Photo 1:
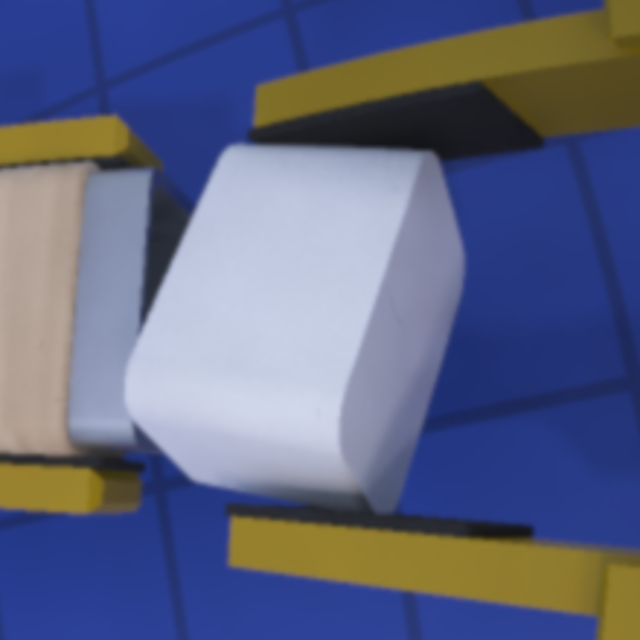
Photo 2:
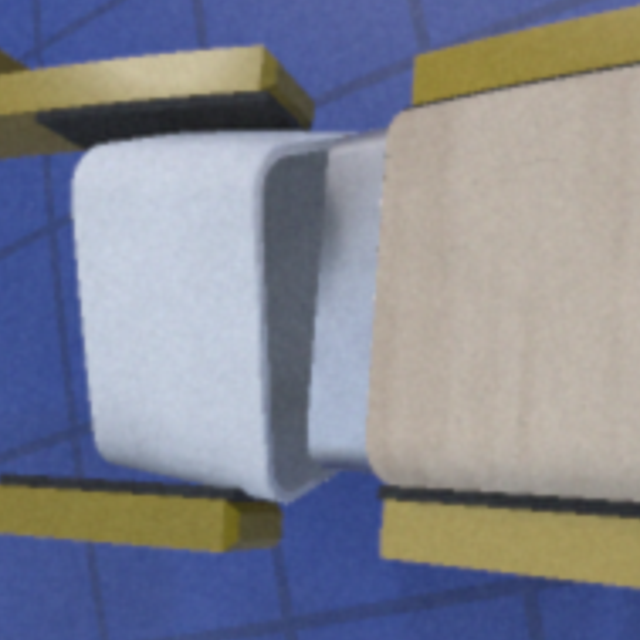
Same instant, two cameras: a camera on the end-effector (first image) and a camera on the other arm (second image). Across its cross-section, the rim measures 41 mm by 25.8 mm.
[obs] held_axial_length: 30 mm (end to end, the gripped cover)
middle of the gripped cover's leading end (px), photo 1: (218, 312)
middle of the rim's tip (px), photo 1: (170, 316)
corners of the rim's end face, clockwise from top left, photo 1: (151, 159), (202, 211), (186, 455), (131, 446)
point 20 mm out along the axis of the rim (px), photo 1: (301, 318)
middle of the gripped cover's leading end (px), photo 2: (329, 313)
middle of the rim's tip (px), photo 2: (389, 311)
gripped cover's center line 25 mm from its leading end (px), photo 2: (180, 297)
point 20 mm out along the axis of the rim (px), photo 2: (279, 321)
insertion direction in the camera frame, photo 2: [0.75, 0.08, -0.65]
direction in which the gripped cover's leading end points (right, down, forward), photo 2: [0.87, 0.21, -0.45]
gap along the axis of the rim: 8.2 mm
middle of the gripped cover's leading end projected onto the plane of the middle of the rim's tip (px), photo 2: (377, 309)
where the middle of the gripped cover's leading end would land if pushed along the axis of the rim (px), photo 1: (165, 312)

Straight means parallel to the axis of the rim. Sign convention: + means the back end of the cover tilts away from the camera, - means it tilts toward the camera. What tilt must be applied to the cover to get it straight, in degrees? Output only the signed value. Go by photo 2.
+11

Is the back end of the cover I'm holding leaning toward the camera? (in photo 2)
Yes.

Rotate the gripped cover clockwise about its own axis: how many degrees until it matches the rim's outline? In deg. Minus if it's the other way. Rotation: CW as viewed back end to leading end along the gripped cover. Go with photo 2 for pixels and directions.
-21

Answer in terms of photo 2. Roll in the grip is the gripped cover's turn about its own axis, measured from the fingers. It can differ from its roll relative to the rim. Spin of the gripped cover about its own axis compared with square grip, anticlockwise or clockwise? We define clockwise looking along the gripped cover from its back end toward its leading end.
clockwise

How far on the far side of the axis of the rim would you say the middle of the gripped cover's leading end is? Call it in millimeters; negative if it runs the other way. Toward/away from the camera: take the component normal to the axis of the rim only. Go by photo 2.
-2.3

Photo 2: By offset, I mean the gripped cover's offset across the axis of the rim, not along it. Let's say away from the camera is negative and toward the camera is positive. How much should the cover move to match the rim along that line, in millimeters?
-2.3 mm

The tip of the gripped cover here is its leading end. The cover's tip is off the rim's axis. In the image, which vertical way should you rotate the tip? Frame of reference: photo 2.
Up

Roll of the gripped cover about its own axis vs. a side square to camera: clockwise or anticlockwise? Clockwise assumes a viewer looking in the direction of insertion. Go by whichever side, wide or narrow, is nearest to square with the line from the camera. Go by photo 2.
clockwise

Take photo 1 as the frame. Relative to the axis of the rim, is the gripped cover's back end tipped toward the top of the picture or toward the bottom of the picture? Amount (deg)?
down, 5°

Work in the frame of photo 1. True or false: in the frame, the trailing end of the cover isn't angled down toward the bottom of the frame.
False
